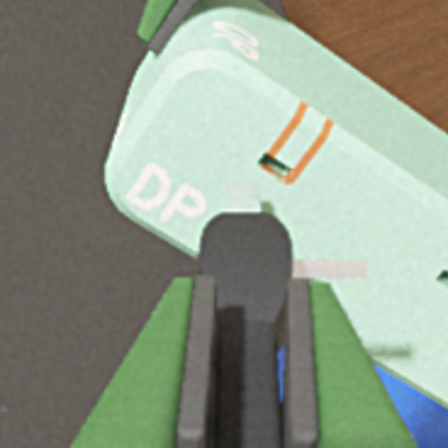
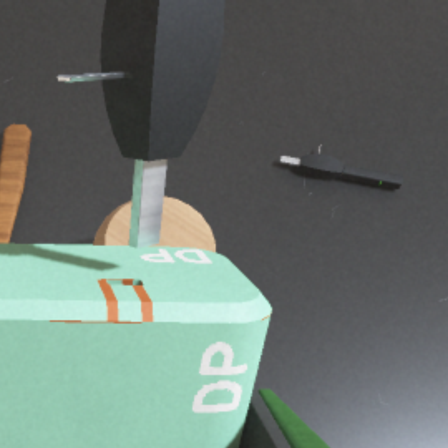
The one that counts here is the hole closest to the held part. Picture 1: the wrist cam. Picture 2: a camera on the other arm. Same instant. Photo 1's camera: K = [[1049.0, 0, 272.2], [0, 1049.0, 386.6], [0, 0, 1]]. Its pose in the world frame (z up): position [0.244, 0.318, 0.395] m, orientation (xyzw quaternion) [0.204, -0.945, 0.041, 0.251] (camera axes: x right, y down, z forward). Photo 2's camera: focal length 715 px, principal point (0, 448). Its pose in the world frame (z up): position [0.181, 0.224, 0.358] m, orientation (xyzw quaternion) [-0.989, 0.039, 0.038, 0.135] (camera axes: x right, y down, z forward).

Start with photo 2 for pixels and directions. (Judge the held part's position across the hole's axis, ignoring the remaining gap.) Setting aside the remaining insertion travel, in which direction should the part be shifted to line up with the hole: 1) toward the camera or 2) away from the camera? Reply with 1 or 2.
1

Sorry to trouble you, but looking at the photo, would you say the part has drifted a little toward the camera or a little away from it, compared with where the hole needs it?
away

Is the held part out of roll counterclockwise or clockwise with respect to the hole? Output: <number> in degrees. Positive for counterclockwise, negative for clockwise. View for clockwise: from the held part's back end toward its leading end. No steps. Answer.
32.6

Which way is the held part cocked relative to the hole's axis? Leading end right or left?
Right

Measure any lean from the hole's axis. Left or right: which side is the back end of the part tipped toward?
Left

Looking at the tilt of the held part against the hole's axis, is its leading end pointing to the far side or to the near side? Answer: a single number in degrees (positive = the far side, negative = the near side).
-0.5
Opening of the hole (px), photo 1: (274, 166)
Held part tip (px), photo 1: (243, 187)
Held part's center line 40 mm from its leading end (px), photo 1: (246, 376)
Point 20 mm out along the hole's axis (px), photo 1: (275, 237)
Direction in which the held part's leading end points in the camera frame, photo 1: [-0.03, -0.61, 0.79]
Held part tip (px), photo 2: (143, 244)
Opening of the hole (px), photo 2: (124, 282)
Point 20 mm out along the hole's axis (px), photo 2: (146, 106)
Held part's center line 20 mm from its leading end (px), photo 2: (159, 66)
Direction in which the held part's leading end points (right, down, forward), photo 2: [0.02, 0.86, 0.51]
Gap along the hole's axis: 3.8 mm
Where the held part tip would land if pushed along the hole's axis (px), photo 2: (139, 274)
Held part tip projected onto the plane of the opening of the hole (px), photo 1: (244, 175)
